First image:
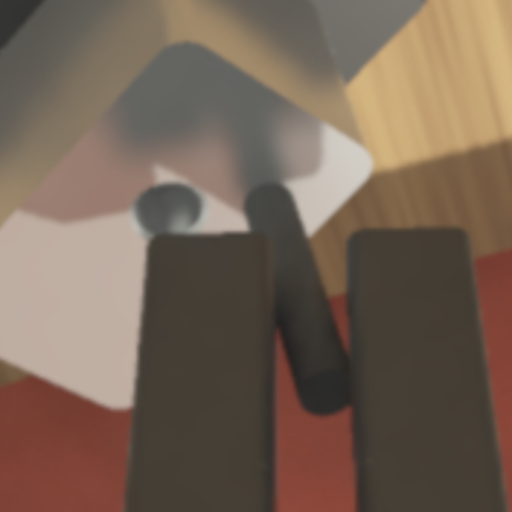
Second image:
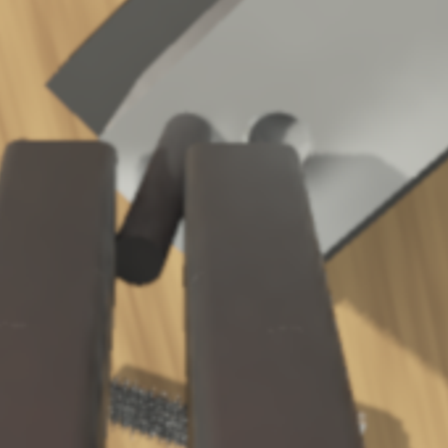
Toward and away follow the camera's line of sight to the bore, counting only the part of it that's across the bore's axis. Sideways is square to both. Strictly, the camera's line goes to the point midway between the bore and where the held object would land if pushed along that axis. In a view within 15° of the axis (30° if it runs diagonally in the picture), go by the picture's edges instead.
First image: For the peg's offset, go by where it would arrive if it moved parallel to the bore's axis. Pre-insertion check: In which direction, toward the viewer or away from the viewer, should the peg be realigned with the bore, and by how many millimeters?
Toward the viewer, 1.6 mm
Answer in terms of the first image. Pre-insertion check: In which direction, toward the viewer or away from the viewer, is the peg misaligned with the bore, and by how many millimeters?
Away from the viewer, 1.6 mm
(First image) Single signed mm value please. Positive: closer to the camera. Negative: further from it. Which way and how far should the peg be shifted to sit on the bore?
1.6
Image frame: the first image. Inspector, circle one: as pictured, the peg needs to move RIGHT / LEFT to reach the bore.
Left
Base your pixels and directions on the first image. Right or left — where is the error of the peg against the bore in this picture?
Right
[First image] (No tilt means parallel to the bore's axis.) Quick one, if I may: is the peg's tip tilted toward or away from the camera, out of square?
Away
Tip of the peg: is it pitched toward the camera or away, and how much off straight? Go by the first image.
Away, 5°
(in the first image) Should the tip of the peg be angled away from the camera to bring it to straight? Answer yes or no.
no
